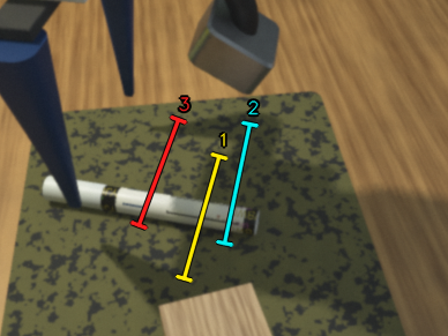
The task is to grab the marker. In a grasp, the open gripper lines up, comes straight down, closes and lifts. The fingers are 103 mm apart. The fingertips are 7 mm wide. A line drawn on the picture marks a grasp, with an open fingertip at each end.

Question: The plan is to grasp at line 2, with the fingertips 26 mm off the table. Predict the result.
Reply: The fingers miss it, and close on air.
